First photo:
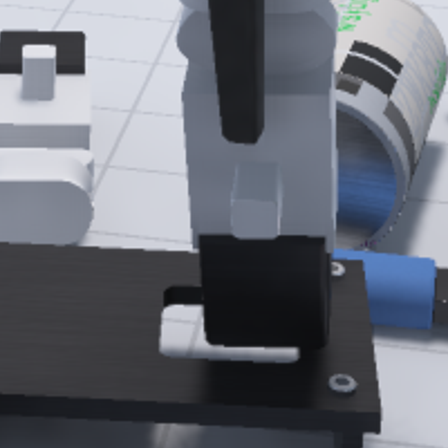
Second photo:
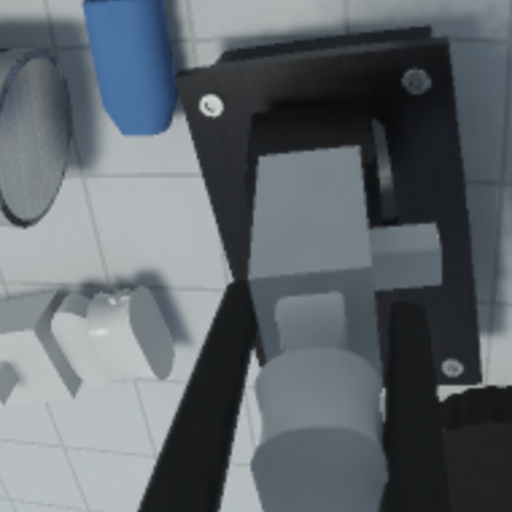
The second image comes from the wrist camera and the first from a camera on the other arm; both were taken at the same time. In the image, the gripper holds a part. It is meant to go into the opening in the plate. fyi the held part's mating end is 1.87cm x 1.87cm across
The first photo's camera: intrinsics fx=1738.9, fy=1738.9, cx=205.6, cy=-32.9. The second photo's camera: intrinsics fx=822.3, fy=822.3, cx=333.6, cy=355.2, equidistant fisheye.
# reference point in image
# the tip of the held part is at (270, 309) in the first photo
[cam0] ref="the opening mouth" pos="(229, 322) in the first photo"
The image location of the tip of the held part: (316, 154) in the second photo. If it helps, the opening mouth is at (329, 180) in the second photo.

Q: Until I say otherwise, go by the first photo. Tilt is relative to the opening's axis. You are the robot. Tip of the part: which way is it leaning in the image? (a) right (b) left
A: a
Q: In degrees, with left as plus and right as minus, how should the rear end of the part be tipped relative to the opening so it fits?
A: -5.0°
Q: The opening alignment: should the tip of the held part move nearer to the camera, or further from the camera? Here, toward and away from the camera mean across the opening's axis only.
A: nearer
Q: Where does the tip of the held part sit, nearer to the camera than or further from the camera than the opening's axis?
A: further
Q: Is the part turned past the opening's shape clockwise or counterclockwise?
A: clockwise
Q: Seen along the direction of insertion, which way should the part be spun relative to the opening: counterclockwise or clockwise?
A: It should be spun counterclockwise.
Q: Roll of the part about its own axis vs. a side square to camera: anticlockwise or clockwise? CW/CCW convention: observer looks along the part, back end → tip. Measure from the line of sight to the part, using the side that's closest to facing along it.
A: clockwise
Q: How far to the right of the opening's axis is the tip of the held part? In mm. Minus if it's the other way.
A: 6
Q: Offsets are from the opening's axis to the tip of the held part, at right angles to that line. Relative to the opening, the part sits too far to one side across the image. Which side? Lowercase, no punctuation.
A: right
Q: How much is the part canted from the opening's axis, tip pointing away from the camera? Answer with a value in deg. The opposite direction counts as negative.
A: 9.4
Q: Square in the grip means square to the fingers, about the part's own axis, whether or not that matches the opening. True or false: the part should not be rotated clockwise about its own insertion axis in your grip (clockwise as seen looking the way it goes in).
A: False
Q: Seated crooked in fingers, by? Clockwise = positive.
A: -11.9°
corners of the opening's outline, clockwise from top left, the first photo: (164, 284), (296, 291), (300, 363), (157, 356)
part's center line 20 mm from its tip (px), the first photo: (265, 204)
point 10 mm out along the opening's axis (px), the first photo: (232, 265)
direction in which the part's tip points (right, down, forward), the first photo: [0.05, 0.88, 0.48]
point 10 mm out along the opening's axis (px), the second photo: (319, 210)
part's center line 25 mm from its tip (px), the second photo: (318, 245)
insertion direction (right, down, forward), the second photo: [0.15, -0.65, 0.75]
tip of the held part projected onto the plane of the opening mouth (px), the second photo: (318, 148)
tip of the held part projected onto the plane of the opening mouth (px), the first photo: (269, 322)
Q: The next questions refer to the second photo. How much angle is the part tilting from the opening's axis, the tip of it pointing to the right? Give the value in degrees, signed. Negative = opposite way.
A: -10.6
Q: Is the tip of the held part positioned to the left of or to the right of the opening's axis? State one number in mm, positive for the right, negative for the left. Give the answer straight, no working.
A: -3
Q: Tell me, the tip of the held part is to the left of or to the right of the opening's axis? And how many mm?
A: 3 mm left
